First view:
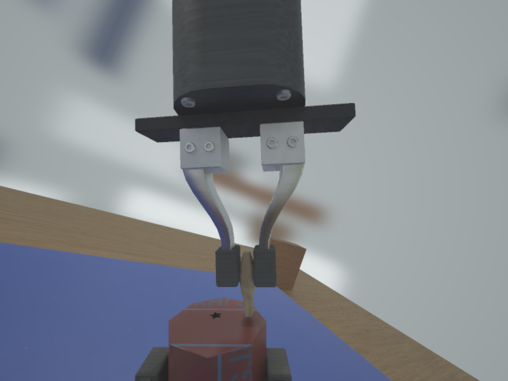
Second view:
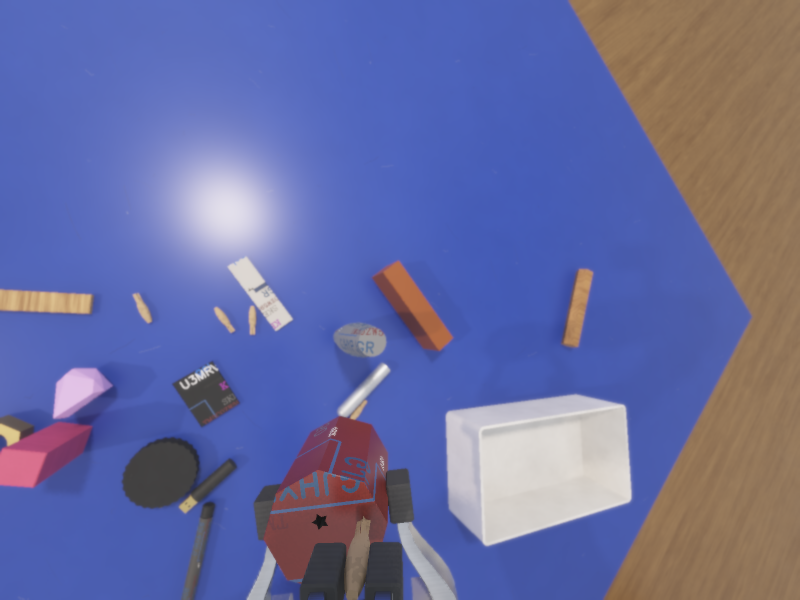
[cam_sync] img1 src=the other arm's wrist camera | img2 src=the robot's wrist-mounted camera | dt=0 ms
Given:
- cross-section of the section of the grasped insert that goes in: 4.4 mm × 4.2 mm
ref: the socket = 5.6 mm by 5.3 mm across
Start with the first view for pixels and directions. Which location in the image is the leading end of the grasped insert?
x=248, y=314
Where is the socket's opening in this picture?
x=215, y=315
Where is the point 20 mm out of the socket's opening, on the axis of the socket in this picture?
x=216, y=269
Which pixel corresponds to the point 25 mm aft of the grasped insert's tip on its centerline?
x=246, y=256
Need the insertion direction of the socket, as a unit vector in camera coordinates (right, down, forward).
[0.00, 1.00, -0.03]
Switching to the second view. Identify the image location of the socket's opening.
x=320, y=521
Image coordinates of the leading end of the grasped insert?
x=364, y=522
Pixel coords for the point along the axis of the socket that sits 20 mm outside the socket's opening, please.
x=305, y=572
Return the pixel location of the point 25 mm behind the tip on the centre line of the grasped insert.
x=353, y=588
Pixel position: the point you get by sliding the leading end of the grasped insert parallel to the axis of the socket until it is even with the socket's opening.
x=364, y=520
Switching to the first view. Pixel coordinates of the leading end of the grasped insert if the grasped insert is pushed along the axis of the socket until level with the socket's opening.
x=248, y=317
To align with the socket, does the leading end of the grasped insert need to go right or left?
Left
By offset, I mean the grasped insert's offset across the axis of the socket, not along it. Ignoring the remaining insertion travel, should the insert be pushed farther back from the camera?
Yes.
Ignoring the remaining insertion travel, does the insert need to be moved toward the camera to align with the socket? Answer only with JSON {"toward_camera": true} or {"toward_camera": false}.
{"toward_camera": false}
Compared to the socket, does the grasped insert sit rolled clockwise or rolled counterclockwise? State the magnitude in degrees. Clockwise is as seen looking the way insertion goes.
Clockwise, 17°
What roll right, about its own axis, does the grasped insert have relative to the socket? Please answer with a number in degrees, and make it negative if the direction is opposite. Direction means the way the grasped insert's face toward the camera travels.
-17
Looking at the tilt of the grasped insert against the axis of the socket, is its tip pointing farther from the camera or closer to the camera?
Closer
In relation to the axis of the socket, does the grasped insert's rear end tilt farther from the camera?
Yes
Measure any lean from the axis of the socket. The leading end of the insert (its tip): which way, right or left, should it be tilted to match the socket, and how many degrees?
Left, 2°
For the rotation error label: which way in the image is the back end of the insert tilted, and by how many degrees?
Left, 2°
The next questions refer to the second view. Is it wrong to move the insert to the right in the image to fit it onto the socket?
Yes
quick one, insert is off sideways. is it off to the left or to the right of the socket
to the right
